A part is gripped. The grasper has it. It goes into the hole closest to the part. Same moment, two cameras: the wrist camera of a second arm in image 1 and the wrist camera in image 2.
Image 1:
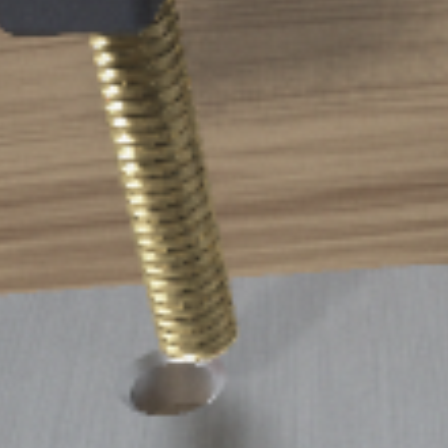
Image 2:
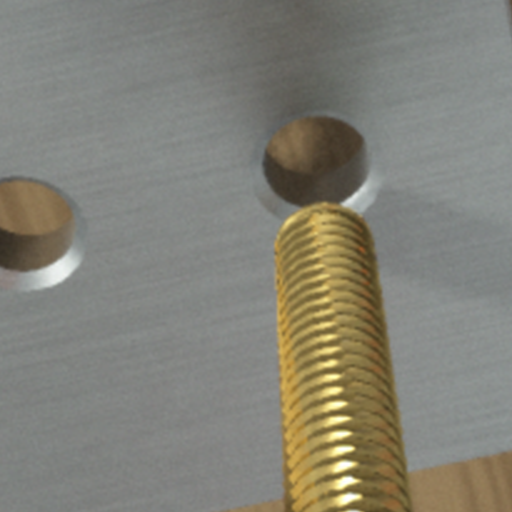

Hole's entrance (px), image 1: (171, 380)
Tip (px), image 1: (199, 339)
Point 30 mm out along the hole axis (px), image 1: (122, 110)
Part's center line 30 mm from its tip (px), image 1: (139, 56)
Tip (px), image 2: (324, 243)
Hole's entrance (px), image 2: (317, 170)
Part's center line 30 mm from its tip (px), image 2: (347, 498)
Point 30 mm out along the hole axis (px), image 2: (339, 414)
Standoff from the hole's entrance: 5.2 mm
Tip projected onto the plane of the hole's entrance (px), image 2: (321, 207)
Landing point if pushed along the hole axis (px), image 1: (206, 381)

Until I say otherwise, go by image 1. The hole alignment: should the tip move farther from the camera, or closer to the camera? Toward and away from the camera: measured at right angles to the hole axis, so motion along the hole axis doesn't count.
Farther

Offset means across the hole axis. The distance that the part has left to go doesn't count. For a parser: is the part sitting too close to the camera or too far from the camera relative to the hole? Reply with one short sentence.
It is too close to the camera.

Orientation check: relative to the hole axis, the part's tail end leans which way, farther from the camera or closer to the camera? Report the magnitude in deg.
Farther, 1°

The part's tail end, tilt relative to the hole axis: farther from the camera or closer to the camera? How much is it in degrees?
Farther, 1°

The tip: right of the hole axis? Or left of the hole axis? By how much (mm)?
Right, 3.4 mm

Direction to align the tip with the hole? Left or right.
Left

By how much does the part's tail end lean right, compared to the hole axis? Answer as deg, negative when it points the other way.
-2

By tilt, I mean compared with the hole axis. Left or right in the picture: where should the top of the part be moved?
Right
